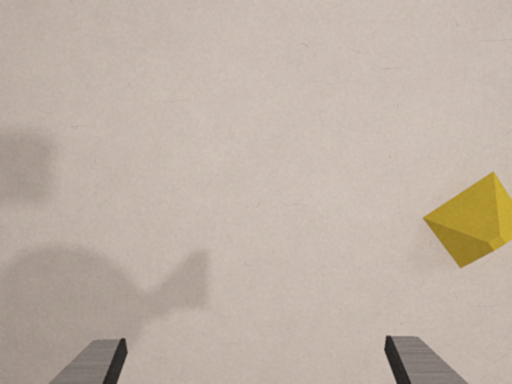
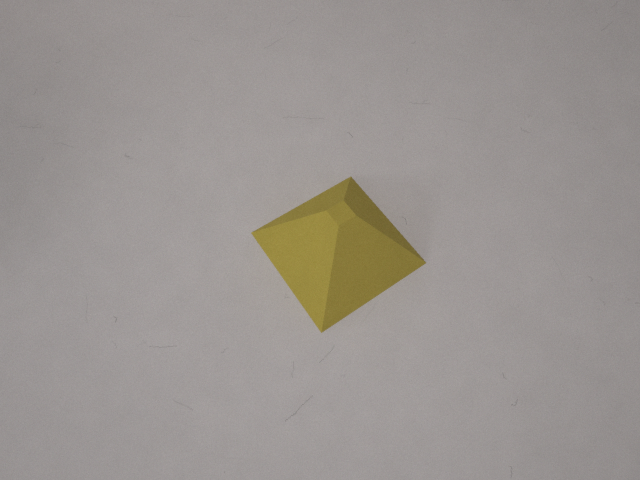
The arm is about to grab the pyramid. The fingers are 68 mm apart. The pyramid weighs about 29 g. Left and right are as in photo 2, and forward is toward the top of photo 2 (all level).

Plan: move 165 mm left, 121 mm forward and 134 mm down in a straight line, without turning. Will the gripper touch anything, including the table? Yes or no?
No
